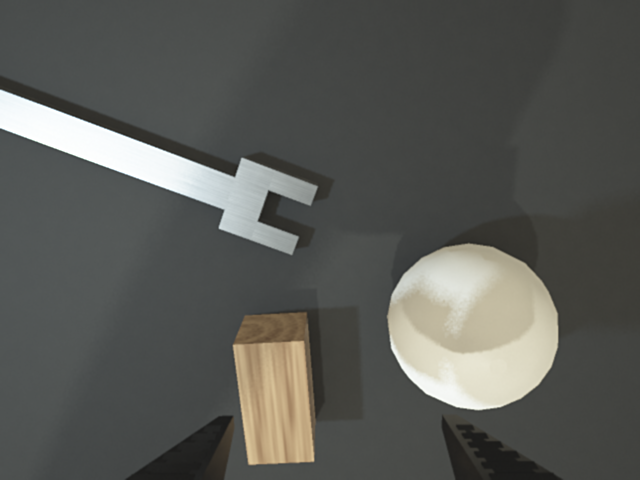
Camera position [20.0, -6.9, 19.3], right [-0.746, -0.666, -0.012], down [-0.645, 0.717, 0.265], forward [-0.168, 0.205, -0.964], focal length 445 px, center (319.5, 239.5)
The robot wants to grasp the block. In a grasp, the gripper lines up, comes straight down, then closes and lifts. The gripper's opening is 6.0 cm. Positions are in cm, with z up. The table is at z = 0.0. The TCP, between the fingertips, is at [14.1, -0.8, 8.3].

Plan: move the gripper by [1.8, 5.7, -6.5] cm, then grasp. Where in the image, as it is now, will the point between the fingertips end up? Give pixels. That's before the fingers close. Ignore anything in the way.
[219, 382]

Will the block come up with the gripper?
No.
